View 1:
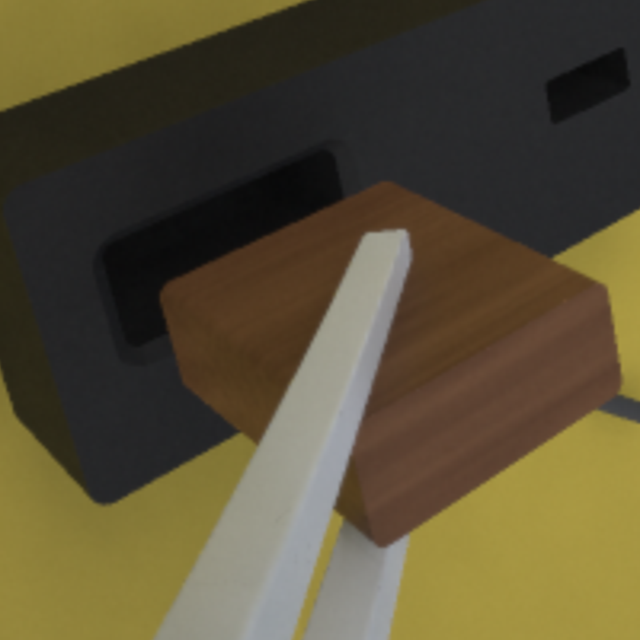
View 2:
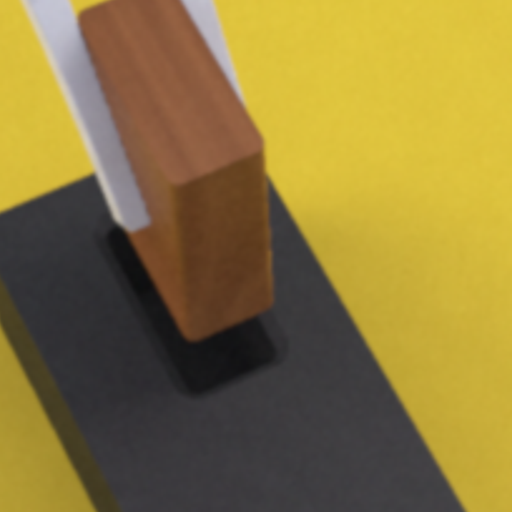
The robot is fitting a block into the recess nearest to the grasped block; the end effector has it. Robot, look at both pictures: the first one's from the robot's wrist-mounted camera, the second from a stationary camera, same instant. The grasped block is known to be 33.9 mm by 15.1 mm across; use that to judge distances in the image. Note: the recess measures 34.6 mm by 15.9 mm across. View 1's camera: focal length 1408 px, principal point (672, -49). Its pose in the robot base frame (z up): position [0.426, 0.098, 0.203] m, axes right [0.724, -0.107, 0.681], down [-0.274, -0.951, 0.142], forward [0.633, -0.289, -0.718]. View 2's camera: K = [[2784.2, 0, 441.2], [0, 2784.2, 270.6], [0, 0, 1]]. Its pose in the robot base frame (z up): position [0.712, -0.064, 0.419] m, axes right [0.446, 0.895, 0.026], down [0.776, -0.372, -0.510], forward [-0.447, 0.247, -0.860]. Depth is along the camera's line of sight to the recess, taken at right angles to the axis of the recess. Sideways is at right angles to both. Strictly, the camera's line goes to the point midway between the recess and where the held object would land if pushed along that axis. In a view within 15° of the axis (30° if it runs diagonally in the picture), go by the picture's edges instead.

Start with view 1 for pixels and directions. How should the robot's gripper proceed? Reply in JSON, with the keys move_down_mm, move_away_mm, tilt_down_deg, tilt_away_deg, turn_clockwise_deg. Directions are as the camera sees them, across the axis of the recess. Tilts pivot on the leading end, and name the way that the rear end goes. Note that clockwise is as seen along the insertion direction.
{"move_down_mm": 0.2, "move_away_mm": 0.1, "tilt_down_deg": 0, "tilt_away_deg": 0, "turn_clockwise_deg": 0}
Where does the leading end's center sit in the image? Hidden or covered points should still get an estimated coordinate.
(294, 279)
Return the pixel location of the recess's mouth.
(241, 248)
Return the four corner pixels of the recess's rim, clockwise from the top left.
(104, 252), (339, 148), (360, 245), (134, 357)
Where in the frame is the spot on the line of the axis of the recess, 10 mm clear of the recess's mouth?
(276, 270)
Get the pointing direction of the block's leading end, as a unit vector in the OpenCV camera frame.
[-0.68, -0.14, 0.72]
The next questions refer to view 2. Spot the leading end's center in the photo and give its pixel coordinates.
(186, 241)
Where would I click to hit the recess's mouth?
(189, 288)
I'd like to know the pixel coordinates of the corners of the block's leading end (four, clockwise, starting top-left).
(97, 178), (183, 142), (276, 305), (188, 344)
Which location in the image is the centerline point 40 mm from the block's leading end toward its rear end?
(171, 98)
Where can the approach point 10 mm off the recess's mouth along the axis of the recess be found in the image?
(186, 256)
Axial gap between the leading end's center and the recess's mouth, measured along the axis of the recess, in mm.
14.7 mm
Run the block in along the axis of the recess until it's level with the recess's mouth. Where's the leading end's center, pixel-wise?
(191, 288)
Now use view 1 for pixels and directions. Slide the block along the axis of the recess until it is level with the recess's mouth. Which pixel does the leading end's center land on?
(242, 247)
